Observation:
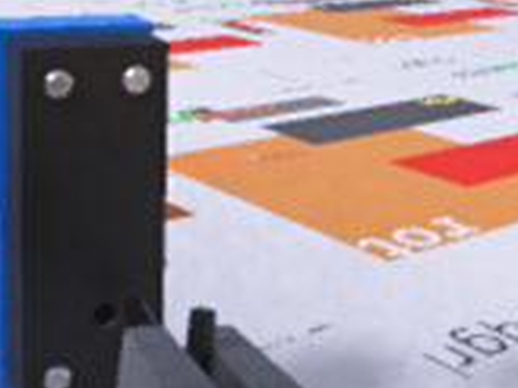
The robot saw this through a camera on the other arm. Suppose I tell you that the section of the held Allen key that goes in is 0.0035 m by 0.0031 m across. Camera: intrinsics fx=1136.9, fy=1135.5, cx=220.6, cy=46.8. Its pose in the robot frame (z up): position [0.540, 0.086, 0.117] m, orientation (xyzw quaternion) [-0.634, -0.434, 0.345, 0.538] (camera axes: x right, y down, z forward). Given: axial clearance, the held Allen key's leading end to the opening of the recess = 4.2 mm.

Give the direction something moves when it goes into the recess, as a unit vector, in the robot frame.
[-1.00, 0.00, 0.00]
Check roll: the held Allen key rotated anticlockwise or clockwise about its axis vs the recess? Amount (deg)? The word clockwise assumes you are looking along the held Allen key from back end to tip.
Can't tell exactly from this view: probably between 34 degrees clockwise and 2 degrees anticlockwise. I'd look again from closer, or from another side.
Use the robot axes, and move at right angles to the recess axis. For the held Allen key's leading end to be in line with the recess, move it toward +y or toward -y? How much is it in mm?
3.3 mm -y
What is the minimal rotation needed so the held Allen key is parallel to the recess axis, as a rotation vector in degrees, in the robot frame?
[0, 3, 7]
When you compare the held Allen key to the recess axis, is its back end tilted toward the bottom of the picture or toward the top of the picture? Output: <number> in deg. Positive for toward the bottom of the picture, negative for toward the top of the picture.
-3
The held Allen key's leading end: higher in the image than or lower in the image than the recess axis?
higher
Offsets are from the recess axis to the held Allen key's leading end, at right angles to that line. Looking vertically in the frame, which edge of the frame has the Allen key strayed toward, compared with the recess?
The top edge
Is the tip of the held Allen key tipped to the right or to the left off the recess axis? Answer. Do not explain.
right
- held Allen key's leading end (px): (134, 305)
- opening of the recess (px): (105, 315)
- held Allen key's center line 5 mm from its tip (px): (141, 317)
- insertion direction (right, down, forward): [-0.38, -0.18, 0.91]
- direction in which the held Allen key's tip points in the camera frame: [-0.26, -0.14, 0.95]
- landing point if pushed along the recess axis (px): (126, 295)
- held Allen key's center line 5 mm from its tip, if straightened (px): (145, 318)
